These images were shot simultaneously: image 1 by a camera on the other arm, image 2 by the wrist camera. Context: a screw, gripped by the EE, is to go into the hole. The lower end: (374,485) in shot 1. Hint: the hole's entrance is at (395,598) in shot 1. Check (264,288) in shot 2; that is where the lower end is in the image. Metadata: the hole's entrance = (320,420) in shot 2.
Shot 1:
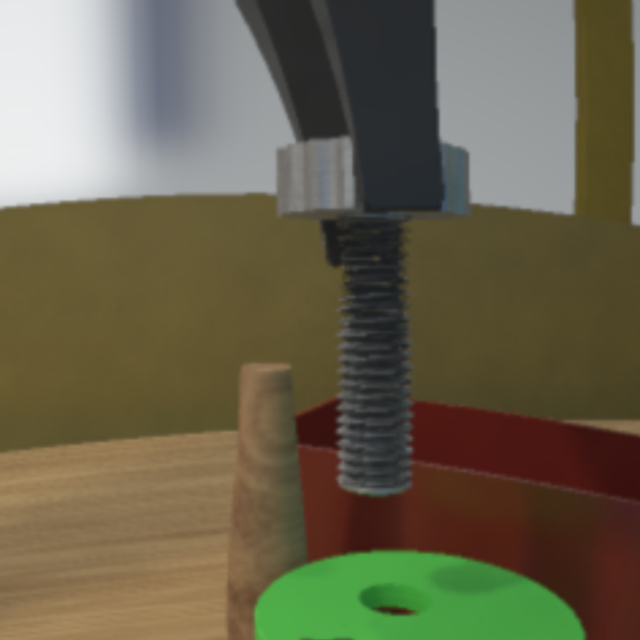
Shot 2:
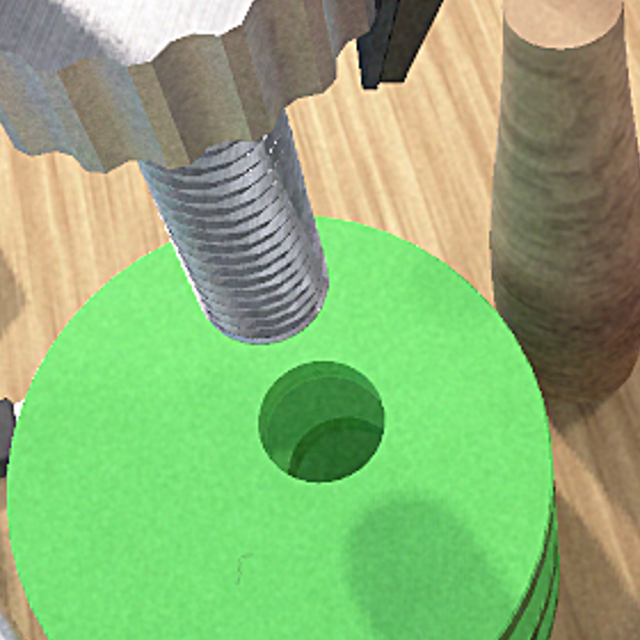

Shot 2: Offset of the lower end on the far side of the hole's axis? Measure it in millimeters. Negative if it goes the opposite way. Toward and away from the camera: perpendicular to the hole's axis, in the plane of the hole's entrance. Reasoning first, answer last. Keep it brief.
Shot 2: lower end at (264,288), hole at (320,420)
Shot 1: lower end at (374,485), hole at (395,598)
Let g be the gap along the axis, d the offset away from shot 2's camera, and s the offset to the right in shot 2
s ≈ 0.7 mm
In shot 2 it looks 21.0 mm out along the axis: 0.38 g + 0.93 d = 21.0
In shot 1 it looks 29.8 mm out along the axis: 0.91 g - 0.23 d + 0.35 s = 29.8
Solving: g = 34.6 mm, d = 8.4 mm
Final answer: 8.4
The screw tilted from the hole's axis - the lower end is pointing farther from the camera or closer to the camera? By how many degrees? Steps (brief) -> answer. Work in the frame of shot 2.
If it were straight, the screw would be seen about 28° from end-on
It's seen about 29° from end-on
Its upper end leans 29 - 28 = 1° farther from the camera, so its lower end points closer to the camera
Final answer: 1° closer
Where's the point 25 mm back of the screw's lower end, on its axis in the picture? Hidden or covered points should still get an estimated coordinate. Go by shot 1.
(375,392)
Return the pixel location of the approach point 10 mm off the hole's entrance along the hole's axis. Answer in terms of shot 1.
(397,566)
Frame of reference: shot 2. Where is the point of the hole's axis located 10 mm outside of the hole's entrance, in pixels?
(310,398)
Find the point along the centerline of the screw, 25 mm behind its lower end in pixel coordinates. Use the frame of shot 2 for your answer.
(234,203)
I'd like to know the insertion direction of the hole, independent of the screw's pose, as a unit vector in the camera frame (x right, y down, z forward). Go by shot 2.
[0.28, 0.51, 0.81]
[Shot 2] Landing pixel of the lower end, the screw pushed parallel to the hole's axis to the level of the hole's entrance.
(304,375)
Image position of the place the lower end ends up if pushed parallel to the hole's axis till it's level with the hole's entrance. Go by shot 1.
(368,603)
